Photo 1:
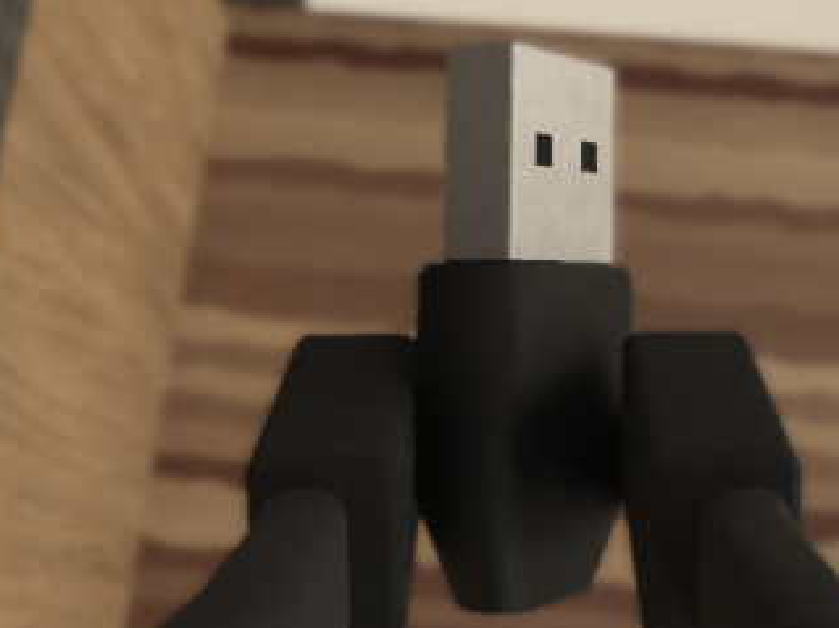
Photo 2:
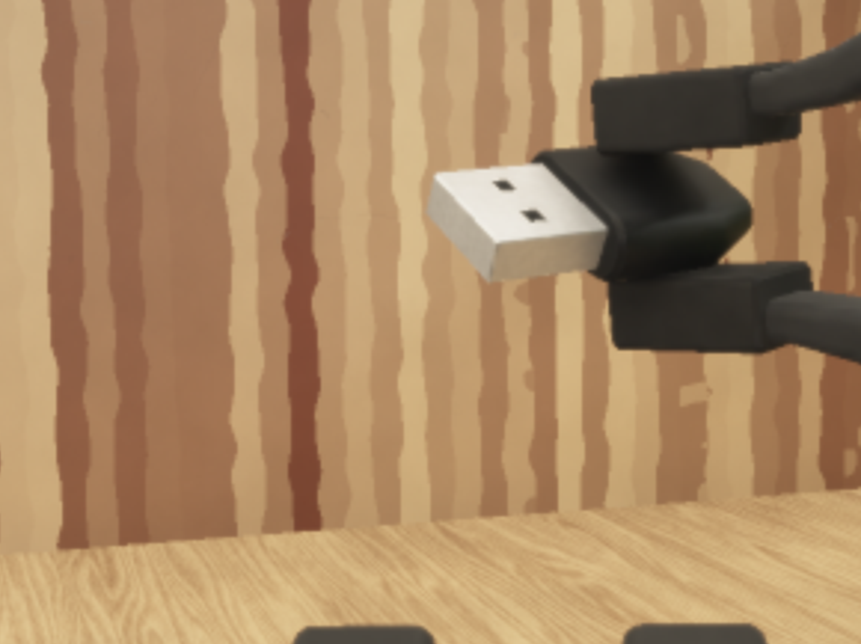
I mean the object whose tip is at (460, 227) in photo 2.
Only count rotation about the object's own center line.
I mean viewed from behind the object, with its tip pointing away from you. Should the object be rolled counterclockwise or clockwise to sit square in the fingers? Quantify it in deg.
clockwise, 31 degrees
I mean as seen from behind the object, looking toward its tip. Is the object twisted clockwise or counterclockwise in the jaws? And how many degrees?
counterclockwise, 31 degrees
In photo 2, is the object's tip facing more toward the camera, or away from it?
toward
